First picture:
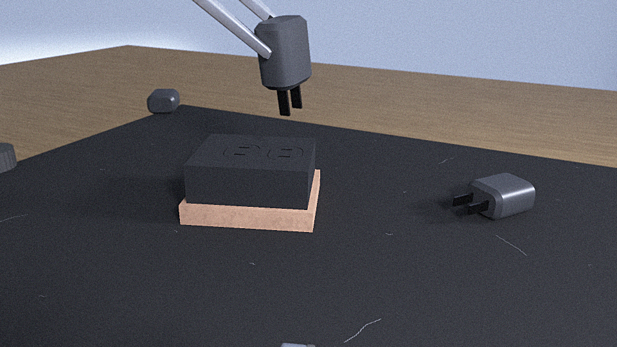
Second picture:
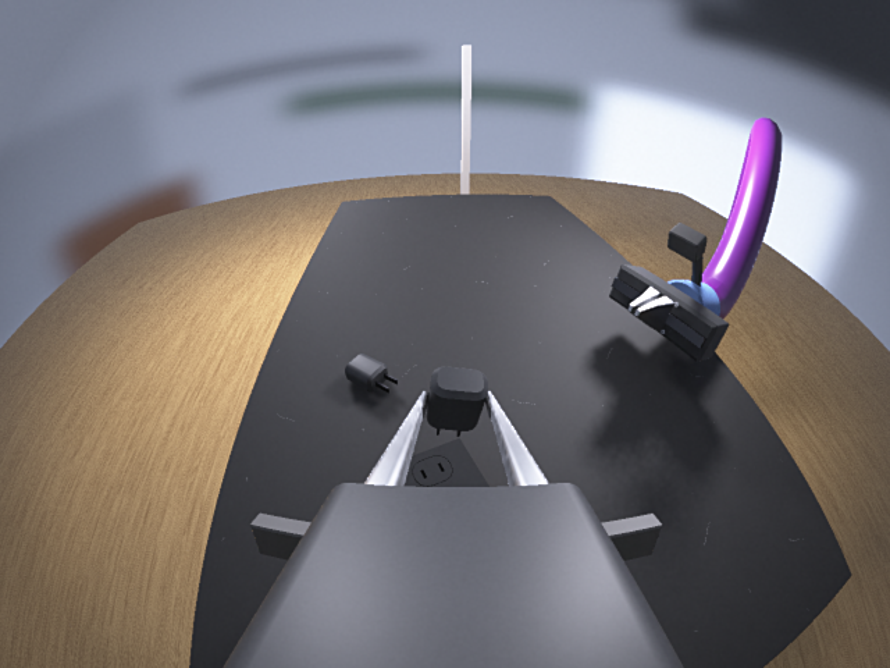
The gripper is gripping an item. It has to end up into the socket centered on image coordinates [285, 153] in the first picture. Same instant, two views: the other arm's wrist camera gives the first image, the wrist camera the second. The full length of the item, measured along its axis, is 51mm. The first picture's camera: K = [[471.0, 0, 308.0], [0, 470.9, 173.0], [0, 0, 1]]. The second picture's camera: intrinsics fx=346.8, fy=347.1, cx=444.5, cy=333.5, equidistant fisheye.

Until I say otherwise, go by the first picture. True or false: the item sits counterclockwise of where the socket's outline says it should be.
False.
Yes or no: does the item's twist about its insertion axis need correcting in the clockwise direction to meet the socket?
No
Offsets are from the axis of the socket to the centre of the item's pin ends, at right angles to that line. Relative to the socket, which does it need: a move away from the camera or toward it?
away
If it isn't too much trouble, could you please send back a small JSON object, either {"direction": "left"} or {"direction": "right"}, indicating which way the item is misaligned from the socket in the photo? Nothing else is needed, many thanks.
{"direction": "right"}
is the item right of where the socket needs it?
yes
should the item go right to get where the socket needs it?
no
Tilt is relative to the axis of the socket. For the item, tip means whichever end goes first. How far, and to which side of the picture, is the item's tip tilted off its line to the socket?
7° to the right
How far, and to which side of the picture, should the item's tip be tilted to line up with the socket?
7° to the left
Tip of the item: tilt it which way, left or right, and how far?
7° to the left
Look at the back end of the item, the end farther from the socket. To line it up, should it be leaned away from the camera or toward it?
Away
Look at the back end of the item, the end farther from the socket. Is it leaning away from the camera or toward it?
Toward it
